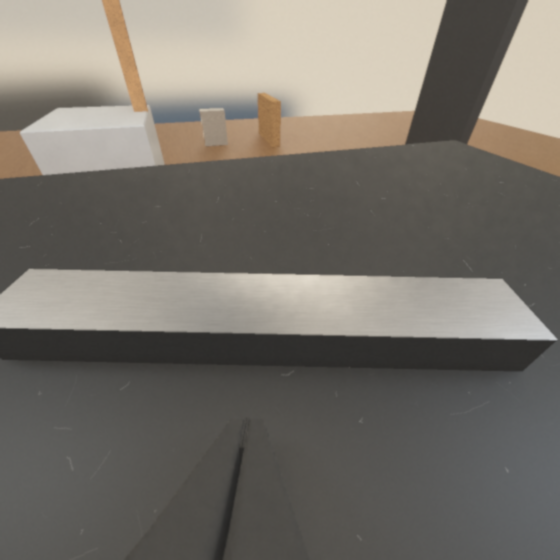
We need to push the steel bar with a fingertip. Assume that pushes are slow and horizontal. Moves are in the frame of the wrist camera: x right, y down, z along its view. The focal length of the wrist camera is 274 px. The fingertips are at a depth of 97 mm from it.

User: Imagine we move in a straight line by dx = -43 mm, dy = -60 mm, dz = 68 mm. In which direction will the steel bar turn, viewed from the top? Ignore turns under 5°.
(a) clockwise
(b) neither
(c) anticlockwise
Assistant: a

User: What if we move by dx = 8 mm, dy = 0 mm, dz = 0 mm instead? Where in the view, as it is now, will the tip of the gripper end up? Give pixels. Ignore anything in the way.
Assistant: [268, 429]

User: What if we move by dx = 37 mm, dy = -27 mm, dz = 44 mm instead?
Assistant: [329, 330]
